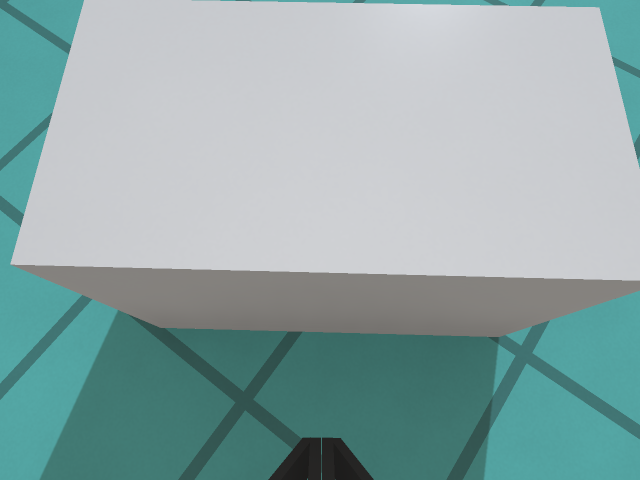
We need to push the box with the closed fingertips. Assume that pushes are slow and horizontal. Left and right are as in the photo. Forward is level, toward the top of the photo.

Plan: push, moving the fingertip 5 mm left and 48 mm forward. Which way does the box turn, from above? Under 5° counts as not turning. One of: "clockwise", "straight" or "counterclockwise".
clockwise

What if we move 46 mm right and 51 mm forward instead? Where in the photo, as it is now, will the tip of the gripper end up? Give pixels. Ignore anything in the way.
[508, 225]

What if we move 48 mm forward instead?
[321, 236]

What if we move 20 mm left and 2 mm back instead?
[227, 462]

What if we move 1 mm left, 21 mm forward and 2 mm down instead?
[318, 350]
